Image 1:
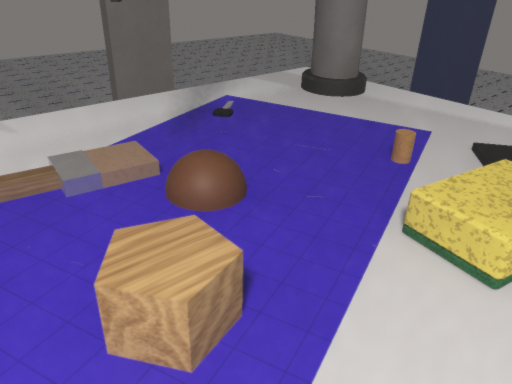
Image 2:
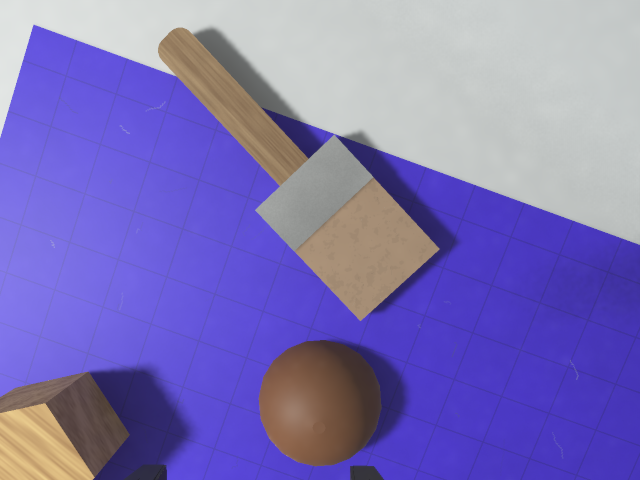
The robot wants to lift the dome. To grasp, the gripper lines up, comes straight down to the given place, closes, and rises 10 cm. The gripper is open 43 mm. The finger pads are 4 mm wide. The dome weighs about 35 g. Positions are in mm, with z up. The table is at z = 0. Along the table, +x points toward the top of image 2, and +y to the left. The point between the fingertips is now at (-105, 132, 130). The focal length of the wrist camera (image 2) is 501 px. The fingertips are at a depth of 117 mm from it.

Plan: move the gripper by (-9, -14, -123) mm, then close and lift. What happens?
It slips out as the fingers close.

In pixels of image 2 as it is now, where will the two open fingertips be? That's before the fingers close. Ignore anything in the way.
(279, 348) and (368, 349)
